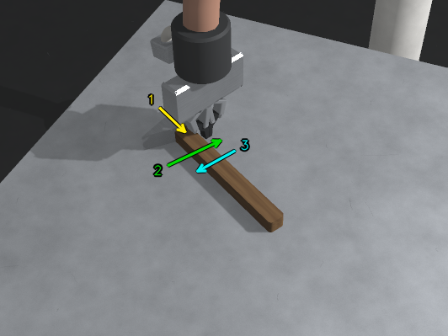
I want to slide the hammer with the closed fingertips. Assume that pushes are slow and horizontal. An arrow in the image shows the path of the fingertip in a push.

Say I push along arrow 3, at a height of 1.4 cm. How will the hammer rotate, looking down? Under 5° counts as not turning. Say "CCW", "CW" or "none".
CW
